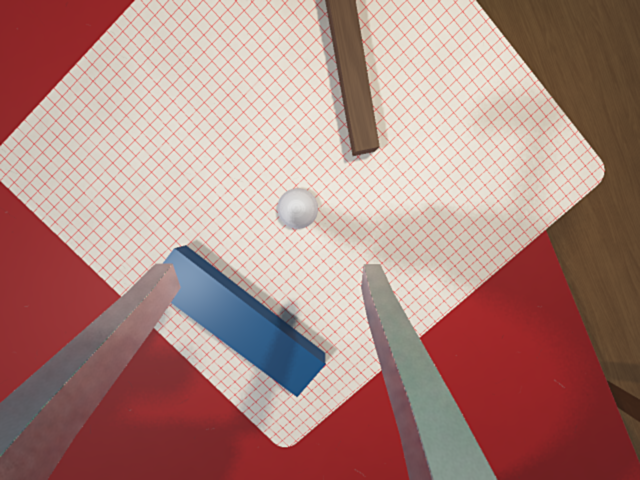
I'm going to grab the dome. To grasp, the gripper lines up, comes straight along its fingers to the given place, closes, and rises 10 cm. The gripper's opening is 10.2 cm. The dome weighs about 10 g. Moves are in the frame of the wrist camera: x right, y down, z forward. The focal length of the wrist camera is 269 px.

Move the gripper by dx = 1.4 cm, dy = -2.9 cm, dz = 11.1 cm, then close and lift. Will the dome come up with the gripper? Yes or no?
No

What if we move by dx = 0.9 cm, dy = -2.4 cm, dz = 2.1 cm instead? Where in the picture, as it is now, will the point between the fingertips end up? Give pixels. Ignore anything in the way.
(290, 233)

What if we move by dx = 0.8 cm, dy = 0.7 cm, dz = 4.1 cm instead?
(291, 278)
